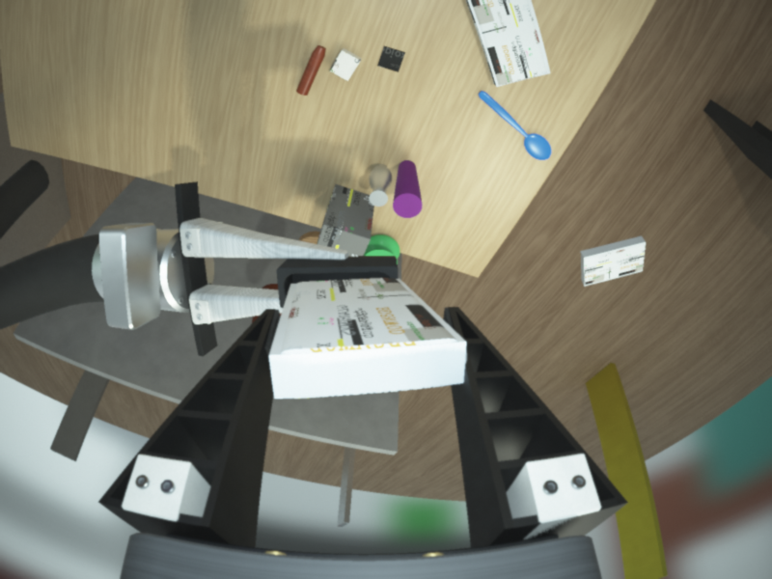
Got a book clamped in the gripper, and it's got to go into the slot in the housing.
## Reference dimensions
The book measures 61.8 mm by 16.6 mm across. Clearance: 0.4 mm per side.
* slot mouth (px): (336, 288)
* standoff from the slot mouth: 6 mm
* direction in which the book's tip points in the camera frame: [-0.17, -0.22, 0.96]
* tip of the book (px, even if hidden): (347, 293)
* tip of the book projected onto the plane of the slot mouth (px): (348, 290)
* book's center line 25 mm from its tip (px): (350, 305)
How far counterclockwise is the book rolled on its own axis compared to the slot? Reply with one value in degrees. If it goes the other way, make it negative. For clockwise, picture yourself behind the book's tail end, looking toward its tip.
0
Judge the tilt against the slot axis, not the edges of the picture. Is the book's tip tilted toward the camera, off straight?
No.
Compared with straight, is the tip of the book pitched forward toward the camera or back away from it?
The tip is pitched back away from the camera.
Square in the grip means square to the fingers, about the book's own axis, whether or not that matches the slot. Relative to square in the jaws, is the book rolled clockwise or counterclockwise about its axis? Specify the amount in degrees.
0 degrees
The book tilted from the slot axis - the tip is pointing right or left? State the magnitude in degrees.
7 degrees left
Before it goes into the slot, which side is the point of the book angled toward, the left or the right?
It's angled toward the left.
